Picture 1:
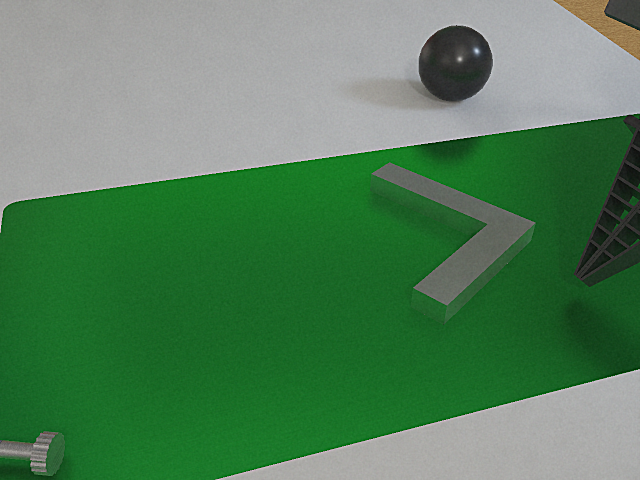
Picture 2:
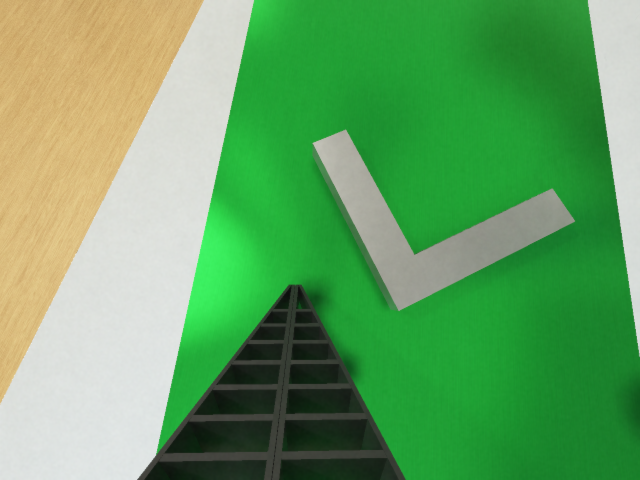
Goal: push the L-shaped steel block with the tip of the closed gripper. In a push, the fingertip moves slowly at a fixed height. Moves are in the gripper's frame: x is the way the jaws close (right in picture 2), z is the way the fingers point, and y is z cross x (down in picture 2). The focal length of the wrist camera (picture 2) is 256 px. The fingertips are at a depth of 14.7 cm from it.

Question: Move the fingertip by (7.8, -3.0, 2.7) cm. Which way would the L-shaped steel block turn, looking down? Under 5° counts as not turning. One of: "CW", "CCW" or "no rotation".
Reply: no rotation

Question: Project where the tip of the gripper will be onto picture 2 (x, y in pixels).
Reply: (423, 225)

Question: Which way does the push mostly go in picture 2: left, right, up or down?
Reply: right

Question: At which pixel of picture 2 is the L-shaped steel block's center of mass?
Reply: (423, 228)

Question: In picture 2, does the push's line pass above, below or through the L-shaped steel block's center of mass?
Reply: Through it
